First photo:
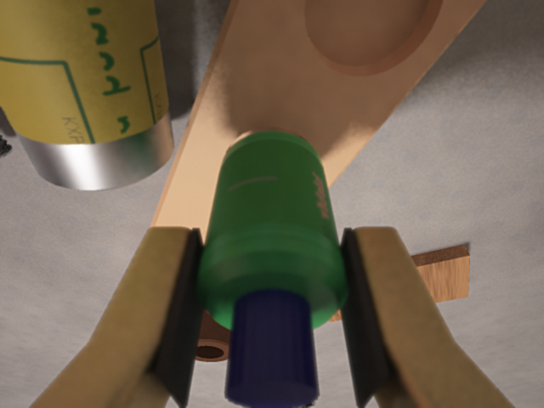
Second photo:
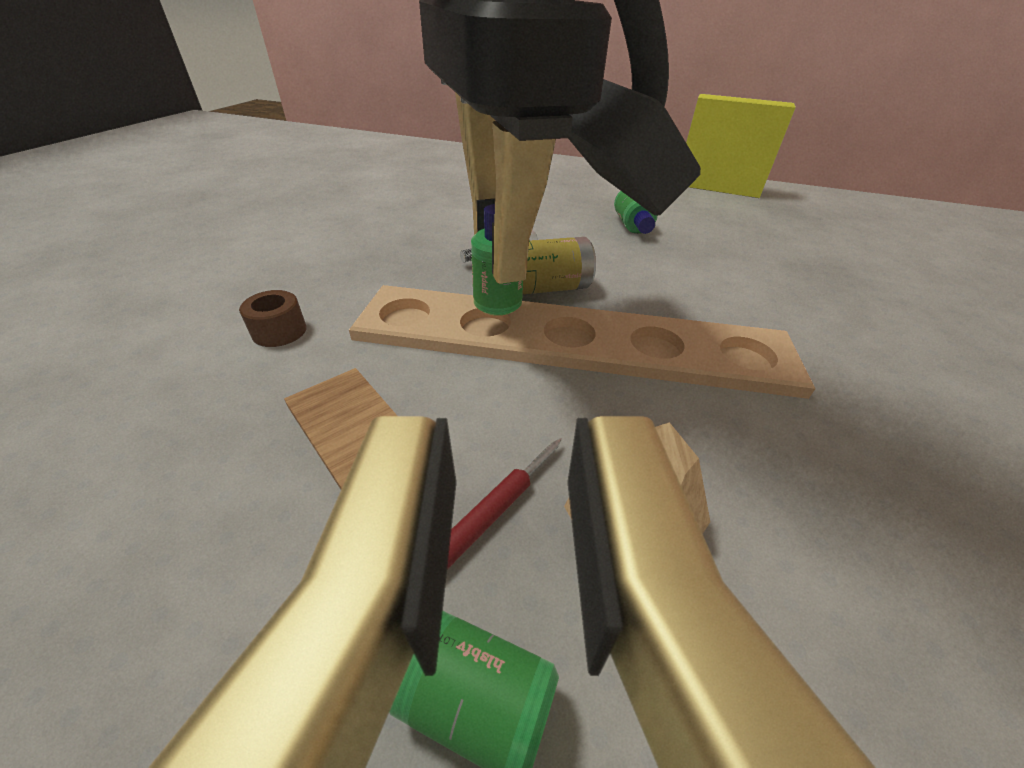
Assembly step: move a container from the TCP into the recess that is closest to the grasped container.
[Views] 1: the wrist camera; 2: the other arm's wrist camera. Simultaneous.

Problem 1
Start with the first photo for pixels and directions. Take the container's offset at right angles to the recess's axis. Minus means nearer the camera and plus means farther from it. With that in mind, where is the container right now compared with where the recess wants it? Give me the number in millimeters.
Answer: -6.4 mm
